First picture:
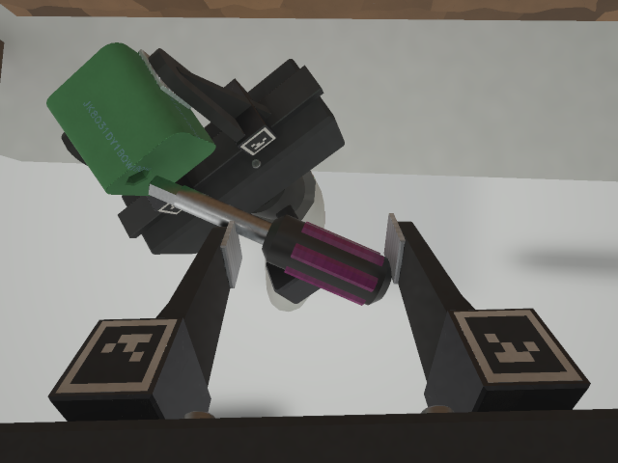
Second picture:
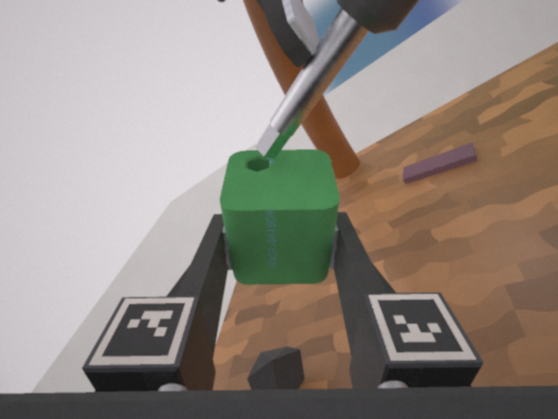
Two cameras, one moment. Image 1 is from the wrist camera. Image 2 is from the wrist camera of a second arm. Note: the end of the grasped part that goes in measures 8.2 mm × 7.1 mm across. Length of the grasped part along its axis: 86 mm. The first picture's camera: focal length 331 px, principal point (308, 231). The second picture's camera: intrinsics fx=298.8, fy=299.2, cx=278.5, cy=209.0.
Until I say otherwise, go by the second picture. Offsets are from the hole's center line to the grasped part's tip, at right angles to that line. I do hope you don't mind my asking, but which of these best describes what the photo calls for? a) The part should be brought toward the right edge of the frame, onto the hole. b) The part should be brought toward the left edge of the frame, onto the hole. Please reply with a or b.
b

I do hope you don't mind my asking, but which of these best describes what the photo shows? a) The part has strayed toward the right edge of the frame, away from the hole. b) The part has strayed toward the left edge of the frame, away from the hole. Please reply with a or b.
a

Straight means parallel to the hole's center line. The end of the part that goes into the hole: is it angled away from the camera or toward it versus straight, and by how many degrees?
Away from the camera, 9°

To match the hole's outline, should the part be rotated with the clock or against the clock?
against

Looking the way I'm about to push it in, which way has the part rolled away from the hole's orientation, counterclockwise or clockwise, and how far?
Clockwise, 10°.

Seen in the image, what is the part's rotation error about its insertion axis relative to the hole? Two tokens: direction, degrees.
clockwise 10

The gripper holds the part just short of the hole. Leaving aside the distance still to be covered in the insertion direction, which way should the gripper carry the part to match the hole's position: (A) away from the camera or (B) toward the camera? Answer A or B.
A

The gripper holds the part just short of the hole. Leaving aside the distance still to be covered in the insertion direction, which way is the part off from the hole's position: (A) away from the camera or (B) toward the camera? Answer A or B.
B

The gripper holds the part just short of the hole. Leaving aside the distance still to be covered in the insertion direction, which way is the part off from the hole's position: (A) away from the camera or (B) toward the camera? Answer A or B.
B

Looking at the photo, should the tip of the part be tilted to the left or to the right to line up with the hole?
To the right.

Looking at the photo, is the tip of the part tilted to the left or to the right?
To the left.

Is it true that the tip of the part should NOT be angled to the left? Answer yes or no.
yes
